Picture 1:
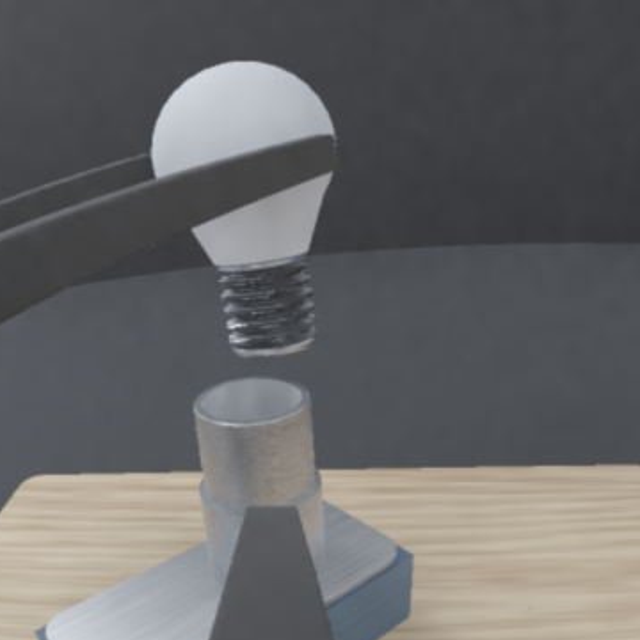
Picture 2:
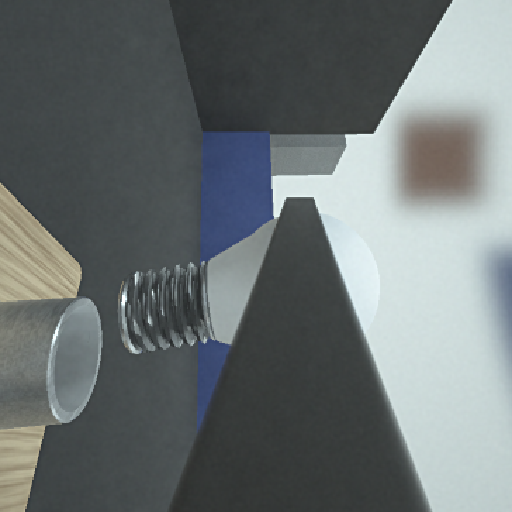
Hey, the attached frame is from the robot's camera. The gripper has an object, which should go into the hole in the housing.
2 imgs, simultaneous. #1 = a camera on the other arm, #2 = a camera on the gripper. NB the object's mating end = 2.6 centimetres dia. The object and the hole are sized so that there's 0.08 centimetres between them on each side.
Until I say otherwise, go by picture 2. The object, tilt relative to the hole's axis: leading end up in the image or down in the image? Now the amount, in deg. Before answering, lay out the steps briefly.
Leading end at (132, 312)
50 mm back along its center line: (287, 287)
If it were straight, that would be at (288, 302)
The difference has a component of 14.3 px up in the image
At about 3.08 px/mm, that's 14.3 / 3.08 = 4.6 mm
Its tail end leans asin(4.6 / 50) = 5° that way, so its leading end points down in the image
Answer: Down, 5 degrees
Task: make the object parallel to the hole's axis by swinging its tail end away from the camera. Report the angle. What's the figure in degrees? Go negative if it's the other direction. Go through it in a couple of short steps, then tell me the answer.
If it were straight, the object would be seen about 74° from end-on
It's seen about 71° from end-on
Its tail end leans 74 - 71 = 3° towards the camera, so its leading end points away from the camera
Answer: +3
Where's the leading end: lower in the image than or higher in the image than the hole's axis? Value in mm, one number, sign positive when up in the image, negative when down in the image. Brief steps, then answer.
Leading end at (132, 312), hole at (79, 355)
Gap along the axis ≈ 10.7 mm
Pushed straight in, it lands at (96, 315)
Its miss has a component of 39.9 px up in the image
Scale that way ≈ 3.59 px/mm
Offset = 39.9 / 3.59 = 11.1 mm
Answer: +11.1
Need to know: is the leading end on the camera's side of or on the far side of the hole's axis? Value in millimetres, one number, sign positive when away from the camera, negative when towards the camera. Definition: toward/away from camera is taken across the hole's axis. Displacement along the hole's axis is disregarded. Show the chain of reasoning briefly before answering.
Picture 2: leading end at (132, 312), hole at (79, 355)
Picture 1: leading end at (274, 344), hole at (251, 398)
Let g be the gap along the axis, d the offset away from picture 2's camera, and s the offset downward in picture 2
s ≈ -11.1 mm
In picture 2 it looks 13.3 mm out along the axis: 0.93 g + 0.38 d + 0.02 s = 13.3
In picture 1 it looks 8.1 mm across the axis (right is positive): 0.99 d + 0.11 s = 8.1
Solving: g = 10.7 mm, d = 9.4 mm
Answer: +9.4
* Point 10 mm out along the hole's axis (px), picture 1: (248, 364)
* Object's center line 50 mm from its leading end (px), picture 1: (247, 171)
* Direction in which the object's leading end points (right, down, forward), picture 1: [0.15, 0.89, 0.44]
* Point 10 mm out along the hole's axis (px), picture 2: (117, 352)
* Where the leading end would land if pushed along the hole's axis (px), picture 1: (277, 379)
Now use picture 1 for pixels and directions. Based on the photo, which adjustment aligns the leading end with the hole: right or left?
Left
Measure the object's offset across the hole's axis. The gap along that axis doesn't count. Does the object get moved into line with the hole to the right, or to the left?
left
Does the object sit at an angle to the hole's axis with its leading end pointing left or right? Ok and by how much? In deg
Right, 4 degrees
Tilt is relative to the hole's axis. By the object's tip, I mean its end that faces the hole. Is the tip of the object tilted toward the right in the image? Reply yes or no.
yes
